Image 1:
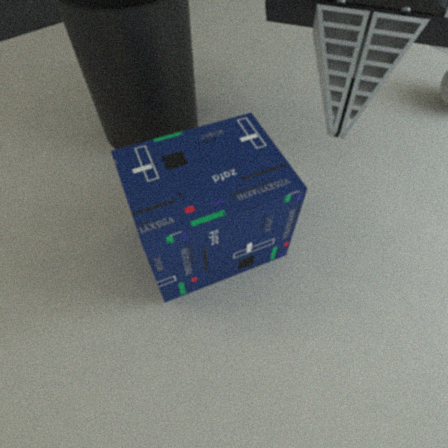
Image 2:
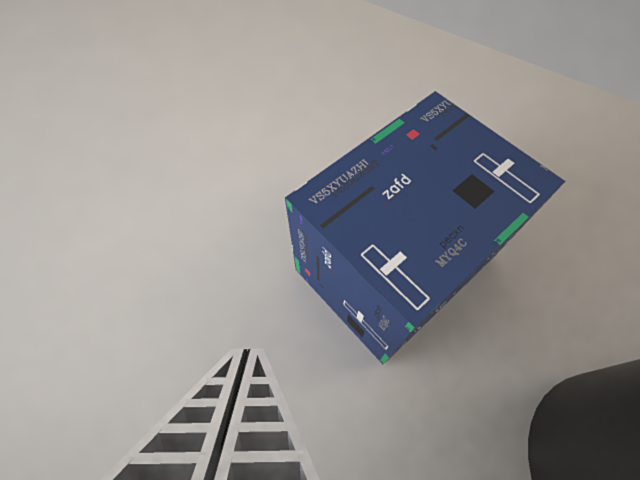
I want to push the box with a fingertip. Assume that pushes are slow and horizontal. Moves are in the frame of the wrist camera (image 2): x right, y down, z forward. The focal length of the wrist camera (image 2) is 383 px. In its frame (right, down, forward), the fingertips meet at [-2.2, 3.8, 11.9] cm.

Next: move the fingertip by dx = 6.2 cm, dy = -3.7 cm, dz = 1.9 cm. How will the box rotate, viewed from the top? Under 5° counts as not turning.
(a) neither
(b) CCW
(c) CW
b

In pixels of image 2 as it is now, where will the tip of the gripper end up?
[429, 241]

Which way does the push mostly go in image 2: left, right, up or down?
right

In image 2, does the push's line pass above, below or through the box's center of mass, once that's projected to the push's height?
Below it

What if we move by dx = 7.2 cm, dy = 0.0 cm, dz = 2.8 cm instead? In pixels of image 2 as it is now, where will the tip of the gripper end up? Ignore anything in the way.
[451, 338]

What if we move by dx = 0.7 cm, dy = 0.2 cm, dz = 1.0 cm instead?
[274, 358]

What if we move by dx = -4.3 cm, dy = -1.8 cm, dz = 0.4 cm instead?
[118, 302]

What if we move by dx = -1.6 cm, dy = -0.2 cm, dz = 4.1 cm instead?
[229, 325]

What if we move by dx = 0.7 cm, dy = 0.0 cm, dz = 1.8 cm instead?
[278, 346]

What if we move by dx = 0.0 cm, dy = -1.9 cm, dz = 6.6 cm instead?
[274, 280]

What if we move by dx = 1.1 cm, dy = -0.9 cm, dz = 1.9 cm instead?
[288, 319]

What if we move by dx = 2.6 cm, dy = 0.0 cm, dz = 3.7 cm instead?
[330, 333]
